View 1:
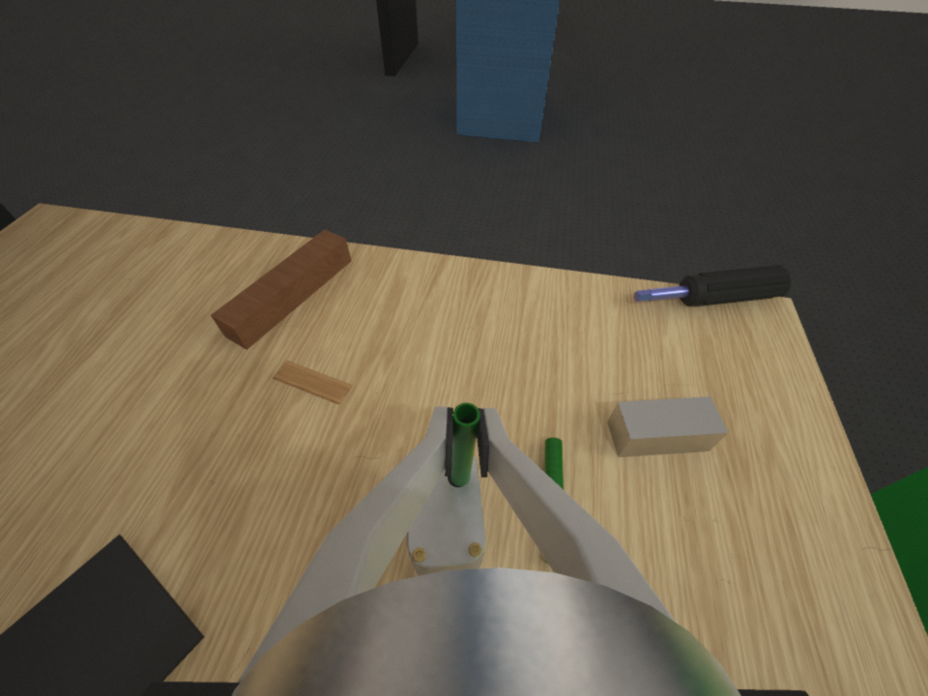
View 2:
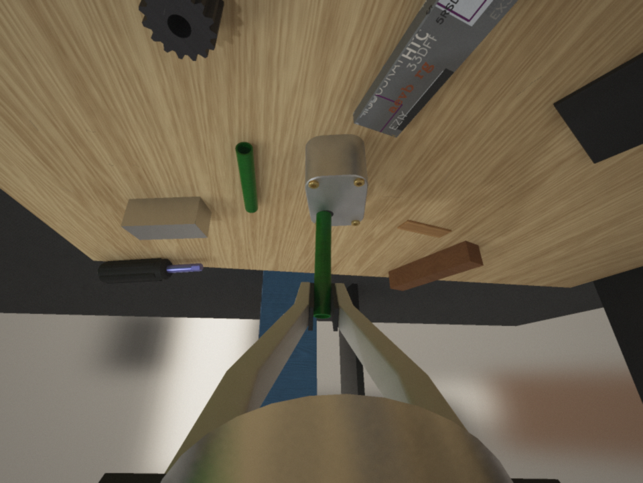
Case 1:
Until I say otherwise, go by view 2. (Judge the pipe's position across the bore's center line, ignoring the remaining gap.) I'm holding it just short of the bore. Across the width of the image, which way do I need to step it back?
To the right.

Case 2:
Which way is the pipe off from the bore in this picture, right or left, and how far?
Left, 1.2 mm

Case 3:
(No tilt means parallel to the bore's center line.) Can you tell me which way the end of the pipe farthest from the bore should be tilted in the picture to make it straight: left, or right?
Right

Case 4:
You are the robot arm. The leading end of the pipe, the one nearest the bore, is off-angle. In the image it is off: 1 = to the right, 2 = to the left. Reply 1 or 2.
1

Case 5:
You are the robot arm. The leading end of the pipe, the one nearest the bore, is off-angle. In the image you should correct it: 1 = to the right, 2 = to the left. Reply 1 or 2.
2

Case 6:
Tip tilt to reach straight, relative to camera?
2° toward the camera.
